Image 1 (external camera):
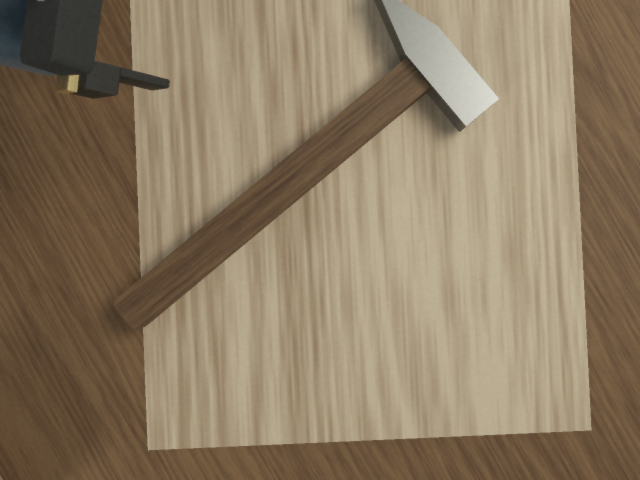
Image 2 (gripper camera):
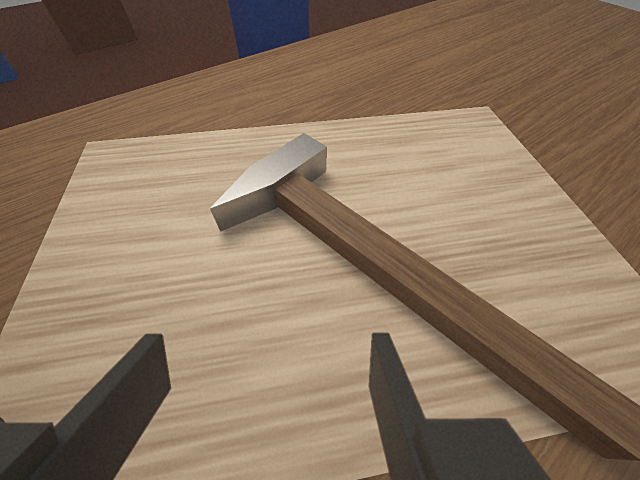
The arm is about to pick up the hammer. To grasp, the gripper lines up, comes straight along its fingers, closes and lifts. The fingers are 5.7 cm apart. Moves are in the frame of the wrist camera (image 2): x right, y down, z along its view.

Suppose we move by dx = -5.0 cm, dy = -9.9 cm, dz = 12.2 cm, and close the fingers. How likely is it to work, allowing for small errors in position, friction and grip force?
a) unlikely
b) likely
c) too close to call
a

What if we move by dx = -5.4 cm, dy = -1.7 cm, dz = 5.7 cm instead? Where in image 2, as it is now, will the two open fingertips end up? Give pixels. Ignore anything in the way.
(117, 275) and (236, 274)

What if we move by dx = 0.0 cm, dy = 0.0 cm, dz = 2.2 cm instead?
(201, 334) and (358, 333)

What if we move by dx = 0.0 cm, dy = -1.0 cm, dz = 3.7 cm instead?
(216, 298) and (354, 297)

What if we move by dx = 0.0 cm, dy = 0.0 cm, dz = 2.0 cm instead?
(199, 334) and (359, 333)

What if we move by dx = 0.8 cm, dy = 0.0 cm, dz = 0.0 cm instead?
(198, 359) and (397, 358)

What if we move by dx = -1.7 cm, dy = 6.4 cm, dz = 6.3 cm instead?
(200, 436) and (314, 435)

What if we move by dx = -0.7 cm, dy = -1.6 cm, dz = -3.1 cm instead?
(42, 341) and (359, 340)
